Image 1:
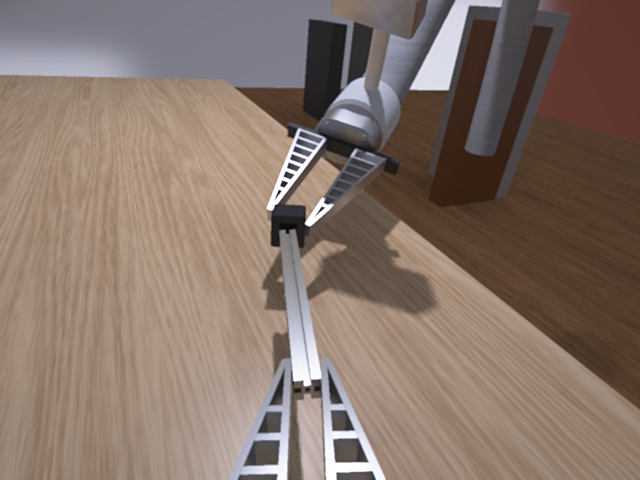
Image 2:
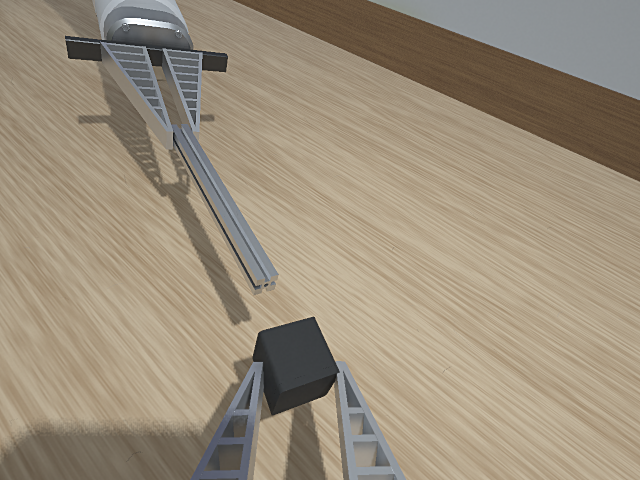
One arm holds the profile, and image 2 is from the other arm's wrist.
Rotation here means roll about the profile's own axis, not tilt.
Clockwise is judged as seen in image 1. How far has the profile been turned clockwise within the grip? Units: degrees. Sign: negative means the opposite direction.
0

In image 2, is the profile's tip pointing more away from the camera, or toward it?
toward

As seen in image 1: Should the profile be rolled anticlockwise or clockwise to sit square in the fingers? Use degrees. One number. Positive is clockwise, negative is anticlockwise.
0
